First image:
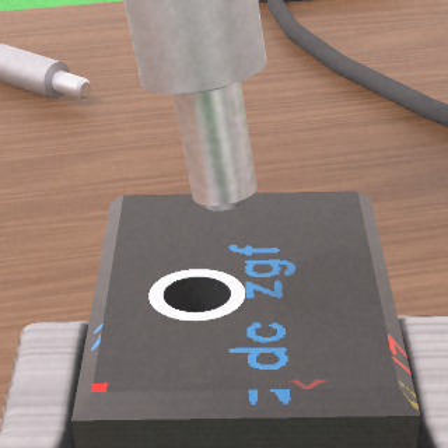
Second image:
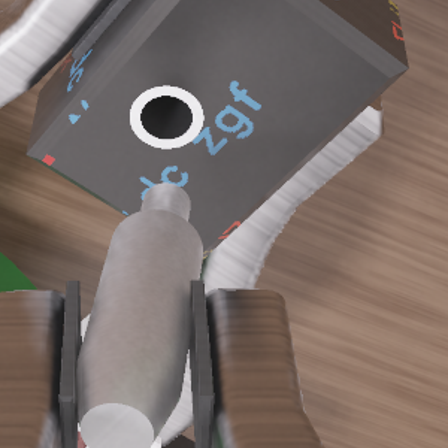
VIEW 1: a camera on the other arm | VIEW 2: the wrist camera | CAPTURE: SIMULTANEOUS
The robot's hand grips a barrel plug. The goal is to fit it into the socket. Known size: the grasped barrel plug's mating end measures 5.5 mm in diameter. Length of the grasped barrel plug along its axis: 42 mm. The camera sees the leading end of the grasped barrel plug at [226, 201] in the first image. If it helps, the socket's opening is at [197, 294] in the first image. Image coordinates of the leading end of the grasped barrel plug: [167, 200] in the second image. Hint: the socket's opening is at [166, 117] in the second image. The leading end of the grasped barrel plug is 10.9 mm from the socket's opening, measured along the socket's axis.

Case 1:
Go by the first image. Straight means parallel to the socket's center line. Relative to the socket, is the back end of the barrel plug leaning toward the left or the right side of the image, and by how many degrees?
Toward the left side, 8 degrees
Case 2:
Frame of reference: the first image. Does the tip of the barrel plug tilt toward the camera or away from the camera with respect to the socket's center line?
Toward
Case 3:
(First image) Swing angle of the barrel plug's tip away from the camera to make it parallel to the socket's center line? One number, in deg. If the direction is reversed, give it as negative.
5
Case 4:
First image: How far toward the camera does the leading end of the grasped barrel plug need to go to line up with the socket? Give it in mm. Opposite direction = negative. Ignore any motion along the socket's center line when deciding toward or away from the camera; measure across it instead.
-2.9
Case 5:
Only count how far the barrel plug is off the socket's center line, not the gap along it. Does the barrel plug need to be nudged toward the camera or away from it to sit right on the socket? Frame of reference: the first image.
Away from it
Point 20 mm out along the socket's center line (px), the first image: [188, 84]
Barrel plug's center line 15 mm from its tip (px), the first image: [194, 20]
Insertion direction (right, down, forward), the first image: [0.02, 0.81, 0.59]
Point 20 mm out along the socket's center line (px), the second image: [158, 223]
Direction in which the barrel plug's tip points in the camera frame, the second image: [0.16, -0.58, 0.80]
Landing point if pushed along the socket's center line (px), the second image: [171, 145]
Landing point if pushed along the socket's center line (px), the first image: [228, 310]
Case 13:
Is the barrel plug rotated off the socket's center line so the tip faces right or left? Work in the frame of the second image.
Right
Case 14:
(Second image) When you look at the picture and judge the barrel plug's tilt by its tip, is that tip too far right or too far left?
The tip is too far right.
